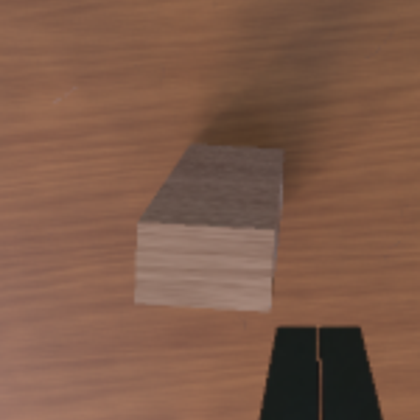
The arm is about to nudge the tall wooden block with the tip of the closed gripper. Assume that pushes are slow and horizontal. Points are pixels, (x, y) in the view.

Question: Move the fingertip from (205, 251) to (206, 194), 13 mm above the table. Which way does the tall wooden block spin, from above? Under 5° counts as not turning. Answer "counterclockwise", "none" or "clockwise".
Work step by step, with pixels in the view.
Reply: In the view, it goes mostly up.
The center of mass is at (223, 212). Projected to the push's height, it's at (233, 182).
The push's line passes left of the center of mass.
Pushing up, left of the center of mass, turns it clockwise.
Answer: clockwise
